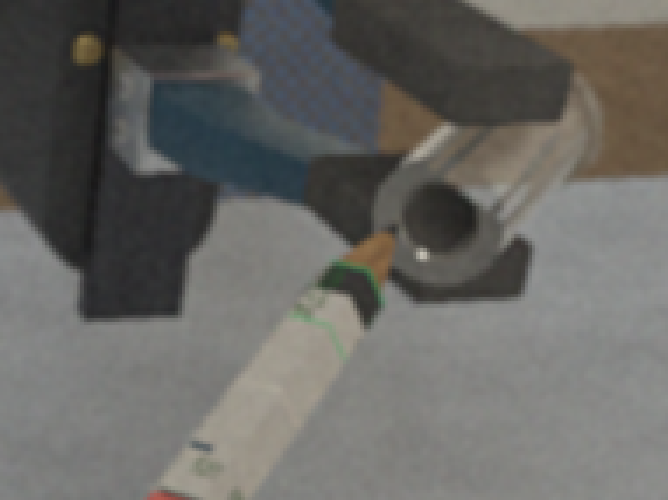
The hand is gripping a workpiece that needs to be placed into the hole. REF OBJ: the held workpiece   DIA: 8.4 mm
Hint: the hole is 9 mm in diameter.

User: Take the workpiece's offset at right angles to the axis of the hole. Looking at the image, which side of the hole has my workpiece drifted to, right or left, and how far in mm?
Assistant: Left, 0.8 mm

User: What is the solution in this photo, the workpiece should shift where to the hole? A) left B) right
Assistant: B

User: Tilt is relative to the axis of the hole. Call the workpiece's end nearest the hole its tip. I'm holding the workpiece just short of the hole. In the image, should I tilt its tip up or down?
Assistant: Down

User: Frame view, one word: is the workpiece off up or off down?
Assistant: up

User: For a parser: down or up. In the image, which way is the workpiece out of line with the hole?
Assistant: up
